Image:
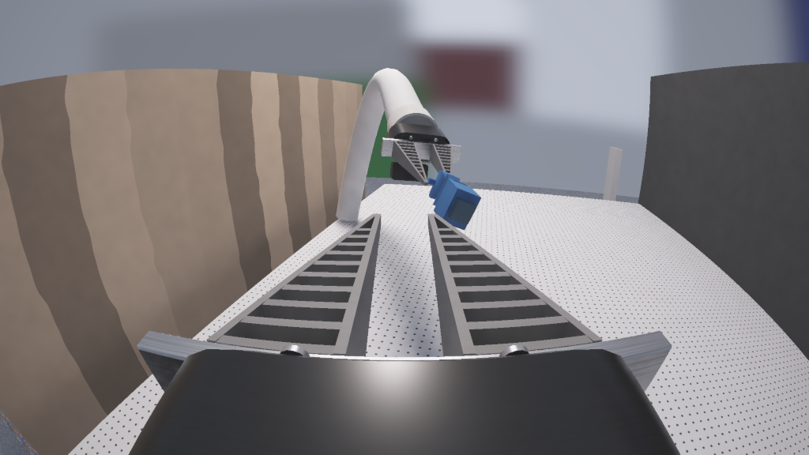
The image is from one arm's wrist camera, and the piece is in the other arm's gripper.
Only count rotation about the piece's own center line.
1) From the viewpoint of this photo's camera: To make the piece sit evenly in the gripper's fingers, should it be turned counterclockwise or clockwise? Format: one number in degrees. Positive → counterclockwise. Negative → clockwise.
16

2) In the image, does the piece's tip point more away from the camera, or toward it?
toward

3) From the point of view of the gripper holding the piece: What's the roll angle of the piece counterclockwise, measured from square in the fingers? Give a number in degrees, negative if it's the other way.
16

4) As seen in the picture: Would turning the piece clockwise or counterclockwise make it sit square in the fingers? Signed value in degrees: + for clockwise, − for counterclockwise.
-16

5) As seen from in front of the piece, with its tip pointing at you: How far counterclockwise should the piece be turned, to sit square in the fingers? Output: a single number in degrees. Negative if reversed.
16
